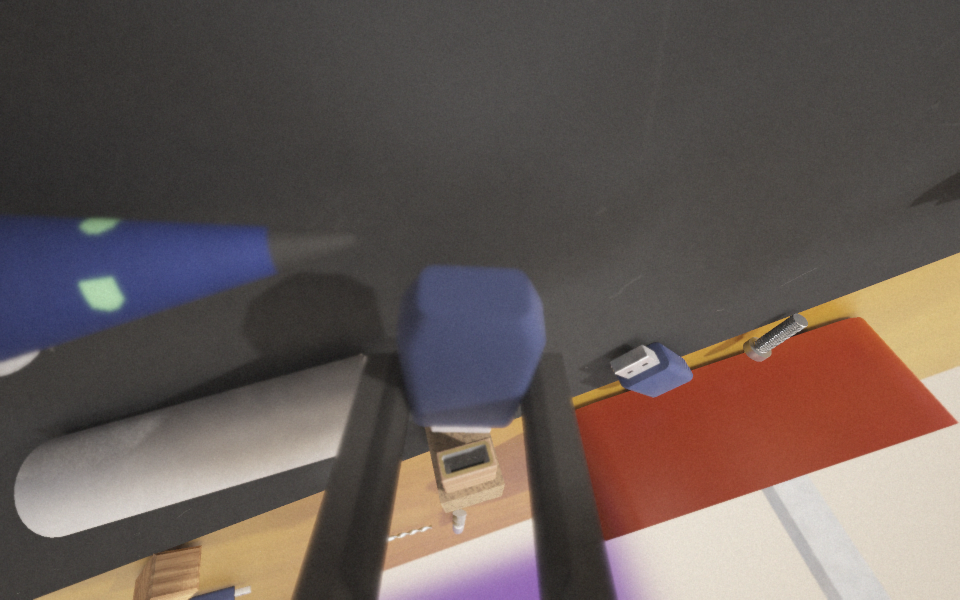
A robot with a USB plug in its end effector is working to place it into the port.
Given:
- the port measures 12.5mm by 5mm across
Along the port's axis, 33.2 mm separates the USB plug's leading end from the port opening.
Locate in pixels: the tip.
(461, 421)
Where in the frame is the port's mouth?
(466, 459)
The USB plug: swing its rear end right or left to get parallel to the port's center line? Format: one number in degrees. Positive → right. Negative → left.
-4
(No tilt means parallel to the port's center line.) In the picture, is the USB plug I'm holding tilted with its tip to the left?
Yes
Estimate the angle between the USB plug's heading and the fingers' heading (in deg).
71°
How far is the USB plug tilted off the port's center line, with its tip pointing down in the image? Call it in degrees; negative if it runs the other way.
1
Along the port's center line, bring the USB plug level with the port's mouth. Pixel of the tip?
(465, 458)
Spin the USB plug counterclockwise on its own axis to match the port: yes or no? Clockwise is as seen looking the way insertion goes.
yes
